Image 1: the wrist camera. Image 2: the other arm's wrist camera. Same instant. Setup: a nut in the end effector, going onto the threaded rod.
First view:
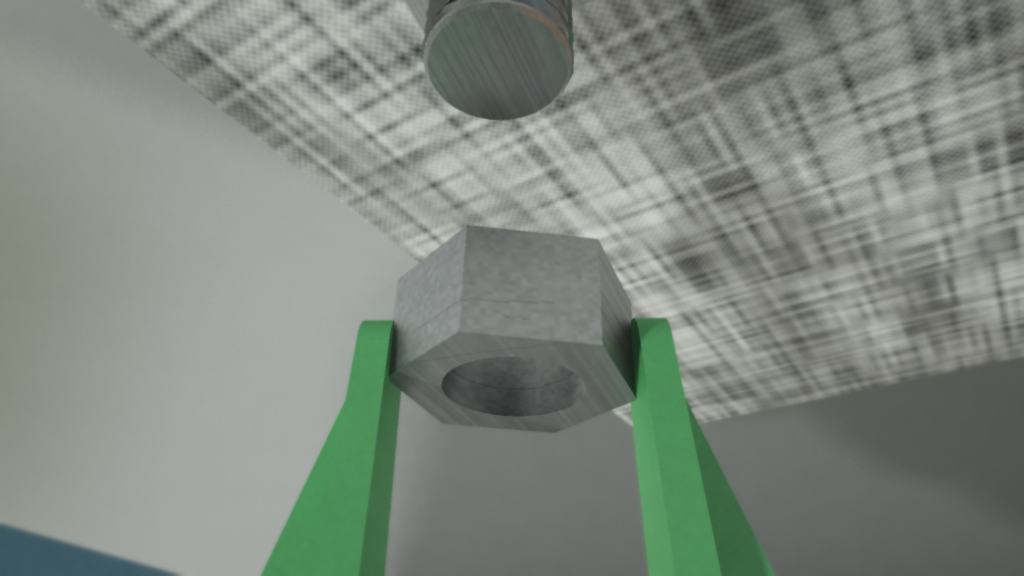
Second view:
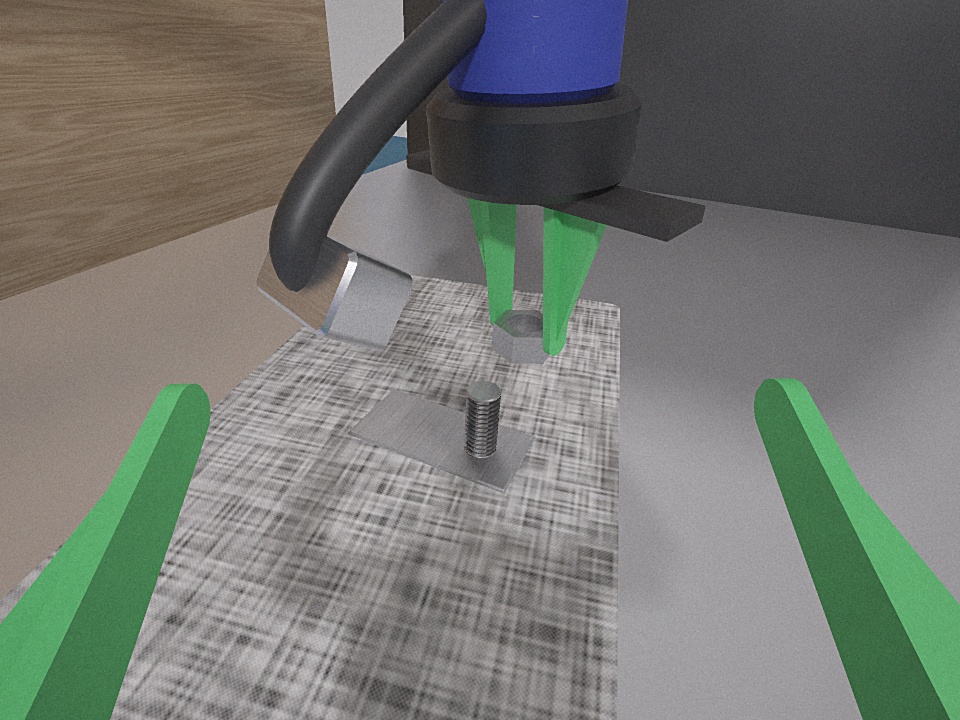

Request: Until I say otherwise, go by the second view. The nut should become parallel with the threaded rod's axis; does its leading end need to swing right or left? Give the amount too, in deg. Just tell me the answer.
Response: right, 1 deg
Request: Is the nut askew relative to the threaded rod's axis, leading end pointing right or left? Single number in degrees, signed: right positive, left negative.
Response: -1
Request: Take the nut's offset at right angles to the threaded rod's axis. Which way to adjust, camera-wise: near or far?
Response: Near.
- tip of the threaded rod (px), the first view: (497, 68)
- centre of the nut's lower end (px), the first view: (516, 289)
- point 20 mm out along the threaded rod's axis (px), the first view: (490, 222)
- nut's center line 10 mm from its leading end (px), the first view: (514, 361)
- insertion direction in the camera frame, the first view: [0.02, -0.84, 0.54]
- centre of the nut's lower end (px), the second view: (522, 348)
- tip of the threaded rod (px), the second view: (483, 390)
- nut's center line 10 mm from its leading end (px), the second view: (525, 330)
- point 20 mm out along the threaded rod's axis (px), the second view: (486, 351)
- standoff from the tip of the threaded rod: 10.0 mm
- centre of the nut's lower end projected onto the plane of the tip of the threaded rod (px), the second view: (520, 366)
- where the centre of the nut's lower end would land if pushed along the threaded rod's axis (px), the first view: (517, 226)
